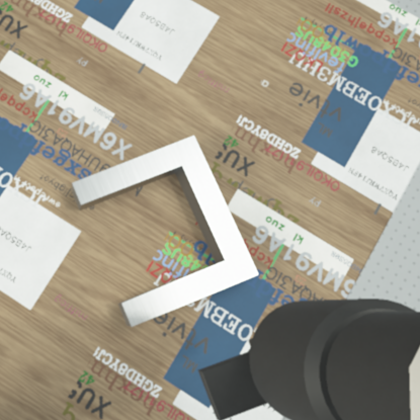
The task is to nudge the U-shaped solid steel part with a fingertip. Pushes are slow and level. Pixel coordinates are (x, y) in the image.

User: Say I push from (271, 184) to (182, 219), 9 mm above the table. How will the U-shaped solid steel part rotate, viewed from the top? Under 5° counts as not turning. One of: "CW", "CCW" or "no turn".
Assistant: no turn

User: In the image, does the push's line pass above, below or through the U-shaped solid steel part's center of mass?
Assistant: Through it

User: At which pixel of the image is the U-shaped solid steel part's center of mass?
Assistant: (174, 224)

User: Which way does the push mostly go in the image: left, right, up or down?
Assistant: left
